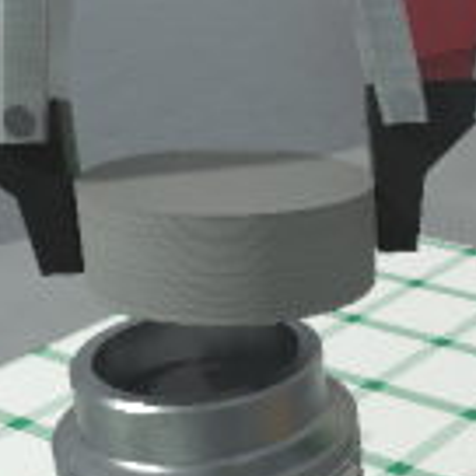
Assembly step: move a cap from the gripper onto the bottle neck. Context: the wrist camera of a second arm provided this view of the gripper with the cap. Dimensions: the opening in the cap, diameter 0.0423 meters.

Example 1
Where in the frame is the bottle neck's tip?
x=196, y=350

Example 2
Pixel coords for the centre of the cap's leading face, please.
x=234, y=280

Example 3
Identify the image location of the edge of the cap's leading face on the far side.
x=226, y=242

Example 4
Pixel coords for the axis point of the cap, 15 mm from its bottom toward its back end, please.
x=228, y=186

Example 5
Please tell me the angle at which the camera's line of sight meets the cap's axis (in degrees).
73 degrees

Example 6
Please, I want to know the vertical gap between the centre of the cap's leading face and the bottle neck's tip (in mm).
12 mm

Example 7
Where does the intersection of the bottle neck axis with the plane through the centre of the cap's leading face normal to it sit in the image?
x=186, y=283

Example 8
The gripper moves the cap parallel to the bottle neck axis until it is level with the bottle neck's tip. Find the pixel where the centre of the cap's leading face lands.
x=242, y=347

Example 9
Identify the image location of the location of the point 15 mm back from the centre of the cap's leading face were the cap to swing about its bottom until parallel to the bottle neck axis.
x=222, y=189

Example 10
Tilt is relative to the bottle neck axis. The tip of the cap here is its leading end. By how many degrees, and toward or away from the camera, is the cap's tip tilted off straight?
4 degrees, toward the camera.

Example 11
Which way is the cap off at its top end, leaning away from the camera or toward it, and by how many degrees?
Away from the camera, 4°

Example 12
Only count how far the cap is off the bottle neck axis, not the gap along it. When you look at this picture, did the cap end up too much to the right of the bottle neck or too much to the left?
right

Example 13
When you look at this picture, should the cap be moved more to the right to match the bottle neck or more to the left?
left
